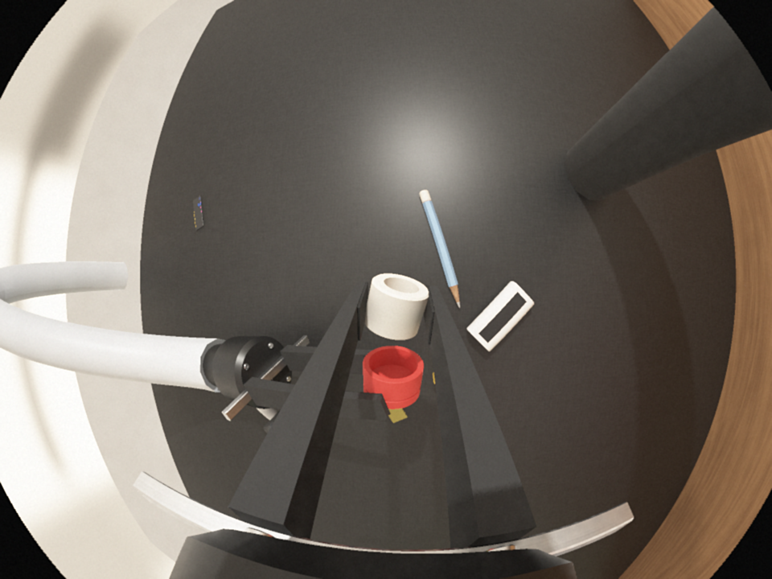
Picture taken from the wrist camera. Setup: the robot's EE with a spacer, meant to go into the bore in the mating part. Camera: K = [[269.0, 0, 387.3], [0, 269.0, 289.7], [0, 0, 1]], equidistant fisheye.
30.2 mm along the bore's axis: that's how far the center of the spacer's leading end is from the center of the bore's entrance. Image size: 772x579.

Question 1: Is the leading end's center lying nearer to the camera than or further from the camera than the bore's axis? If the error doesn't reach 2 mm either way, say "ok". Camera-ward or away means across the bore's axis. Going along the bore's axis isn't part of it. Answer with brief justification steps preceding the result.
Leading end at (391, 323), bore at (393, 362)
Gap along the axis ≈ 30.2 mm
Pushed straight in, it lands at (388, 366)
Its miss has a component of 4.4 px nearer to the camera
Scale that way ≈ 1.01 px/mm
Offset = 4.4 / 1.01 = 4.4 mm
Answer: Nearer

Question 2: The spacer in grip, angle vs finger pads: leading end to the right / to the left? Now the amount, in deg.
11° left

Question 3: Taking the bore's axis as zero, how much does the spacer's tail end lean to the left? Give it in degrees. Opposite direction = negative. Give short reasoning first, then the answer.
Leading end at (391, 323)
20 mm back along its center line: (399, 290)
If it were straight, that would be at (392, 289)
The difference has a component of 7.2 px to the right
At about 1.96 px/mm, that's 7.2 / 1.96 = 3.7 mm
Its tail end leans asin(3.7 / 20) = 11° that way, so its leading end points to the left
Answer: -11

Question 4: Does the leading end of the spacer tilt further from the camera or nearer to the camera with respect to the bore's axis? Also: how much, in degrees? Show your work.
Leading end at (391, 323)
20 mm back along its center line: (399, 290)
If it were straight, that would be at (392, 289)
The difference has a component of 0.1 px nearer to the camera
At about 0.75 px/mm, that's 0.1 / 0.75 = 0.1 mm
Its tail end leans asin(0.1 / 20) = 0° that way
Answer: 0°

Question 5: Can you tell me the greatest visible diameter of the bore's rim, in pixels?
49

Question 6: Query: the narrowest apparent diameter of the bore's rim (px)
30

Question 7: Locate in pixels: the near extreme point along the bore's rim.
(392, 378)

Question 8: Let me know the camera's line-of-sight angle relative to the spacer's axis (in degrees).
60

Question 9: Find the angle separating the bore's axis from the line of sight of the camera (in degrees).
52

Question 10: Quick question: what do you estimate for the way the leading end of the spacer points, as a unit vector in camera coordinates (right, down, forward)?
[-0.22, 0.89, 0.39]

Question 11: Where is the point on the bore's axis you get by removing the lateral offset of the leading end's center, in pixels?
(395, 320)
